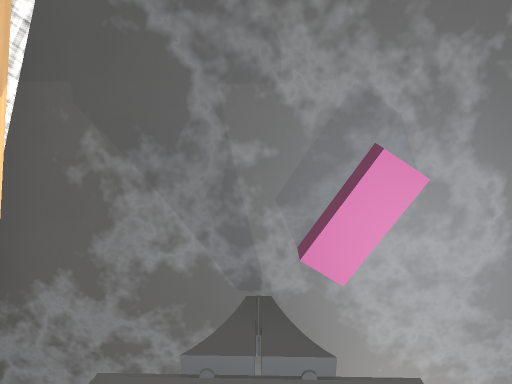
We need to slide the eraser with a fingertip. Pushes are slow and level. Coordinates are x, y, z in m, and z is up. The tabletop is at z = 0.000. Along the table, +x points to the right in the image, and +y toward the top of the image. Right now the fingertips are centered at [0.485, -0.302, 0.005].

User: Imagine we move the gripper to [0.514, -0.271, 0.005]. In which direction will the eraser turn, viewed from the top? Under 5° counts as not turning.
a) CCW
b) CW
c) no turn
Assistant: c
